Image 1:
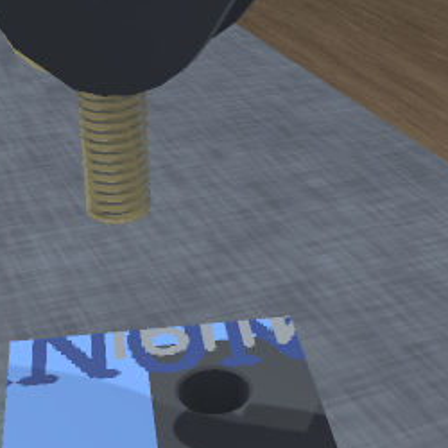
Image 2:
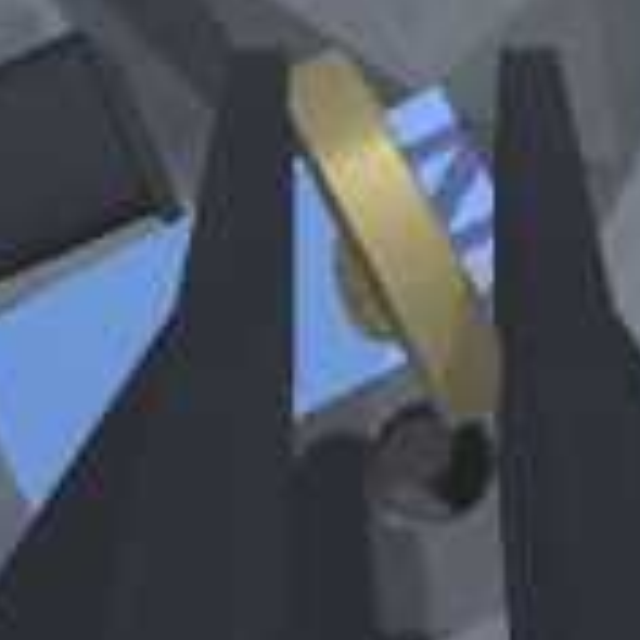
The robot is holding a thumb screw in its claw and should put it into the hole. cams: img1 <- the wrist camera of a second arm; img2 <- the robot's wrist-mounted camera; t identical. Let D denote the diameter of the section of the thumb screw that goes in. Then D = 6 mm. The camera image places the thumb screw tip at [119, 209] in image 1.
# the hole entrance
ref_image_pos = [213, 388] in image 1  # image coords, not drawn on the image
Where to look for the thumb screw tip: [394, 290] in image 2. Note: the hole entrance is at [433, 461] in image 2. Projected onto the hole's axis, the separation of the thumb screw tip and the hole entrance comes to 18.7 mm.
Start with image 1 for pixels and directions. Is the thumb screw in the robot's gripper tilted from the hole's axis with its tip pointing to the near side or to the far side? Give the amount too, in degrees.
0 degrees
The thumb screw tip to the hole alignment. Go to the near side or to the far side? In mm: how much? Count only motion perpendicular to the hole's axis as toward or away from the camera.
Near side, 1.1 mm
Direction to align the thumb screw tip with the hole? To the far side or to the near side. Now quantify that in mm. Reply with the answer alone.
Near side, 1.1 mm
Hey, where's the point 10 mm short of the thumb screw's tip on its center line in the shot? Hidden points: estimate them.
[112, 106]
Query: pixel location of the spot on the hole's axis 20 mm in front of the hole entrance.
[207, 197]
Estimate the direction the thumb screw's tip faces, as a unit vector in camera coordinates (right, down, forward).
[0.04, 0.95, 0.30]
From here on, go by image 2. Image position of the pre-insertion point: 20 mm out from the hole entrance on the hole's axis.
[438, 435]
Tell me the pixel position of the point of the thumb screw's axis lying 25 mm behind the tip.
[393, 221]
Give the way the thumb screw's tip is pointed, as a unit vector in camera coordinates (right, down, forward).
[0.00, 0.16, 0.99]
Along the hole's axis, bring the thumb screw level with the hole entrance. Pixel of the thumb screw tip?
[394, 329]
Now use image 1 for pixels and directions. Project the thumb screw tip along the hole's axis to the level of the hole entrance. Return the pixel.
[129, 386]
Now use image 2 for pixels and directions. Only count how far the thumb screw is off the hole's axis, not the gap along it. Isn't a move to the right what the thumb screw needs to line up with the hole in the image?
Yes
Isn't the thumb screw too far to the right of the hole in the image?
No
